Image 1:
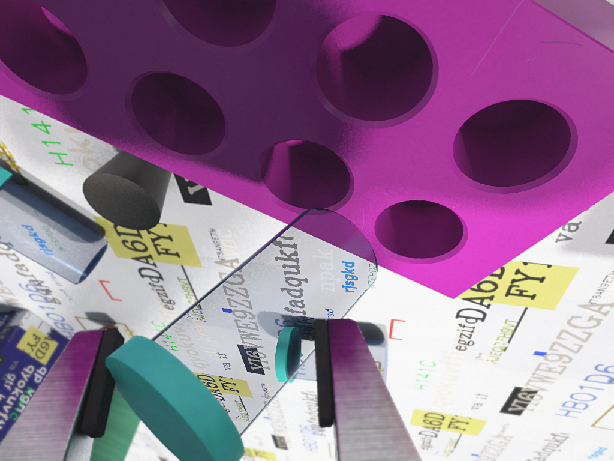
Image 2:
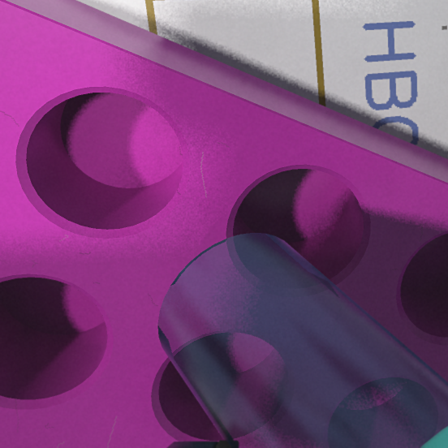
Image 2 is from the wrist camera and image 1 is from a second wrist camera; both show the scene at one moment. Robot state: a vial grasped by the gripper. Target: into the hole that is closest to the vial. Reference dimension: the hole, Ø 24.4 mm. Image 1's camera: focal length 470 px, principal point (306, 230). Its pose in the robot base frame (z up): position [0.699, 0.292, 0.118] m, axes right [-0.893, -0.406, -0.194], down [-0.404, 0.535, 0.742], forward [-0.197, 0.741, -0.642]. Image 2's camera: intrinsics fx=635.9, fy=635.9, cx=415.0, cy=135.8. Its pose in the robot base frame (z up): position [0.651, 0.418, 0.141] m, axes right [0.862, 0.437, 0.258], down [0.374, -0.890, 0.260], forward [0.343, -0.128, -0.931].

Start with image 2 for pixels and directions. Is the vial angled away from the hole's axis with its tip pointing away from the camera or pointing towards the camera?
towards
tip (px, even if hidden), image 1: (336, 249)
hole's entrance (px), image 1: (304, 180)
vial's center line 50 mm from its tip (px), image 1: (167, 415)
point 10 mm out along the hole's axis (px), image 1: (296, 207)
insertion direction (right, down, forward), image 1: [0.19, -0.74, 0.64]
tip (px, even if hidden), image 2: (232, 299)
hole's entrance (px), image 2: (300, 232)
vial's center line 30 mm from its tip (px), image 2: (346, 426)
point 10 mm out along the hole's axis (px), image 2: (305, 255)
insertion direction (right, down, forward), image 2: [-0.26, -0.26, 0.93]
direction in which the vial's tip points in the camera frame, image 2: [-0.65, -0.32, 0.69]
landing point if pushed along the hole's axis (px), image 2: (233, 240)
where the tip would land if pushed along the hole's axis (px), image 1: (349, 184)
